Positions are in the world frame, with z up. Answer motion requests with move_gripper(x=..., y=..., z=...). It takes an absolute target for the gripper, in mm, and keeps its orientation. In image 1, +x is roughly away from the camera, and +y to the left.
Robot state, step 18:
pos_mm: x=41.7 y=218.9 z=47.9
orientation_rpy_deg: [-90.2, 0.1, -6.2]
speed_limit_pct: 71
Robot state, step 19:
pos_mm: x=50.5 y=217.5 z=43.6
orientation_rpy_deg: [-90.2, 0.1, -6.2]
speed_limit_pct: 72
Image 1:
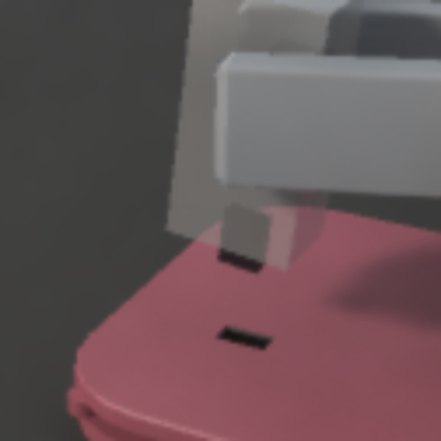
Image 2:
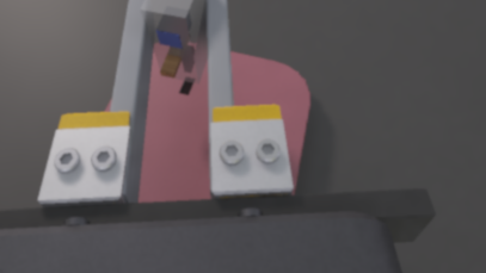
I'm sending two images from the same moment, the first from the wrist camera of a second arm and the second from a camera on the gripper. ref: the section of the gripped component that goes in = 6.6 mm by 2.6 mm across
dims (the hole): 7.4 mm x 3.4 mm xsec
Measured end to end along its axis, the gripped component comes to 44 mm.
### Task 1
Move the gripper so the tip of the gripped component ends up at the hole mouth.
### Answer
move_gripper(x=48.3, y=216.7, z=32.3)
